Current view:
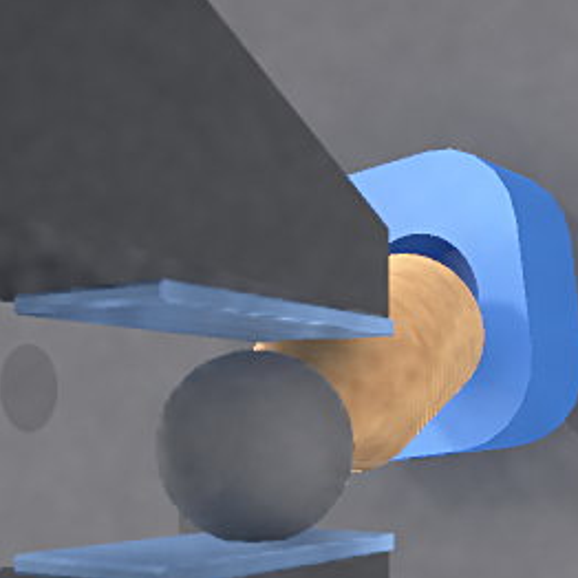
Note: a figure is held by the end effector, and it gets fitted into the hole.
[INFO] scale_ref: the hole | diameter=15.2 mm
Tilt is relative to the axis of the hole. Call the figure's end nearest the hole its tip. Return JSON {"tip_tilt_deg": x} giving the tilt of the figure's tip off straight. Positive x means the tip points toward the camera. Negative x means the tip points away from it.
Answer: {"tip_tilt_deg": -15}
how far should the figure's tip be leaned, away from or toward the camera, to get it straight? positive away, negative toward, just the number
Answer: -15°
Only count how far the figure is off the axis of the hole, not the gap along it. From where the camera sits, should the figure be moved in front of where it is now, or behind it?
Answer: behind
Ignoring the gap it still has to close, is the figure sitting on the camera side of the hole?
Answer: Yes
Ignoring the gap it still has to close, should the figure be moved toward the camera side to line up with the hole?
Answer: No
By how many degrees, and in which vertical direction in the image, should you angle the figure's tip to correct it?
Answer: 16° down
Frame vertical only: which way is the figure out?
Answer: Toward the bottom
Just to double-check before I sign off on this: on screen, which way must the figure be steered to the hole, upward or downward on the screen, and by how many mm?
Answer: Upward, 2.2 mm
